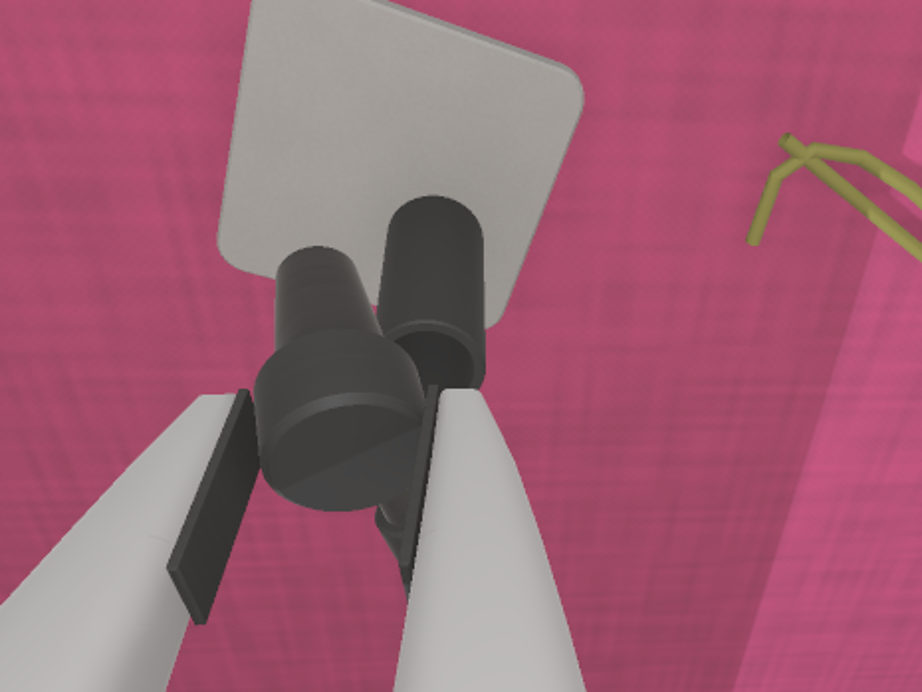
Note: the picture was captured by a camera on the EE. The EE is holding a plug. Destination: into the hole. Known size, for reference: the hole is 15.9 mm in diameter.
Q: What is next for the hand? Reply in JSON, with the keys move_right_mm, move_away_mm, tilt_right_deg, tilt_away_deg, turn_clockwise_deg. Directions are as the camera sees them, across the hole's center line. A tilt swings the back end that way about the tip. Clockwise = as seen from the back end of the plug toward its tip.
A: {"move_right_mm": 18.7, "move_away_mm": 18.6, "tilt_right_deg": -13, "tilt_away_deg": -3, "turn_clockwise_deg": 0}
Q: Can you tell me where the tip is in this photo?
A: [317, 279]
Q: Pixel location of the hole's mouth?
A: [428, 369]
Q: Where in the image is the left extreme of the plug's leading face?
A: [275, 278]
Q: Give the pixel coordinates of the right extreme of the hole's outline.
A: [474, 375]
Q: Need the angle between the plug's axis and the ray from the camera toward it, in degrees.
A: 37 degrees
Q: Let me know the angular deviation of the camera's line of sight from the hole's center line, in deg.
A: 37 degrees
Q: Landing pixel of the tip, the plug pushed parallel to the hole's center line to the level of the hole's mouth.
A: [323, 256]
